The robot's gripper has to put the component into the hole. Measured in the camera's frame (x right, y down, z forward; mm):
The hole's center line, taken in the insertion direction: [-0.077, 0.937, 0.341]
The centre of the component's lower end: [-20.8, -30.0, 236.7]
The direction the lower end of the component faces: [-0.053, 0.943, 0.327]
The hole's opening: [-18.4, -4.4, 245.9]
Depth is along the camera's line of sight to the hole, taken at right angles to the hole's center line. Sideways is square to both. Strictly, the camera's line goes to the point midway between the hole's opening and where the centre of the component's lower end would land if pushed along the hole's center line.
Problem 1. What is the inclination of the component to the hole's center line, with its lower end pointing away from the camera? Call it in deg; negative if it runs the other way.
-1
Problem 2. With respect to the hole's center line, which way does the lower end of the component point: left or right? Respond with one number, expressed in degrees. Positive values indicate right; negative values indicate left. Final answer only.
1
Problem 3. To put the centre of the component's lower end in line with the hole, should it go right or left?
Right
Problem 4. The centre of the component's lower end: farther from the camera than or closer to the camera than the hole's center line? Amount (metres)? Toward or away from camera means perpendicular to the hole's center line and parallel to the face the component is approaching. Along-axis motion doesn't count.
0.0003 m farther
